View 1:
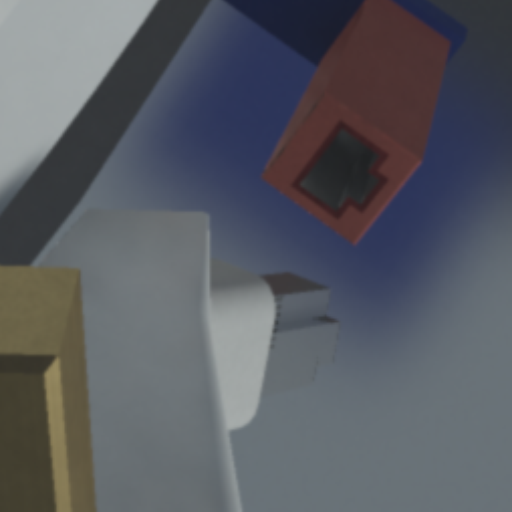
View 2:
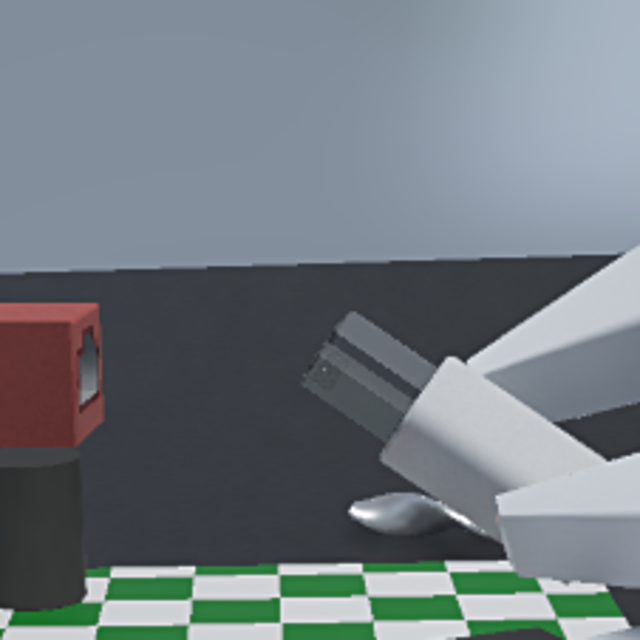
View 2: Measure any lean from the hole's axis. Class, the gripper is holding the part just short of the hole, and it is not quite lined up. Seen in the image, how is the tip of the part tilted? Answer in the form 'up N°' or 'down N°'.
up 34°
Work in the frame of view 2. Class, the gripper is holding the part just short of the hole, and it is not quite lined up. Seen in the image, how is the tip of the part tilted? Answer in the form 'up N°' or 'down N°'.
up 34°
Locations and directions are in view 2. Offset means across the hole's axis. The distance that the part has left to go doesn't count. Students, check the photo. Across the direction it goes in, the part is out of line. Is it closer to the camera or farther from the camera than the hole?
Farther
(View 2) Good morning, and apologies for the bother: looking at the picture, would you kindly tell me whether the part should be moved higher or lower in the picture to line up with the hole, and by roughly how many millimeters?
Lower, by 3.9 mm
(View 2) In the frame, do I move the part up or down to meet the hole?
down
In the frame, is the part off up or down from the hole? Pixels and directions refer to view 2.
up
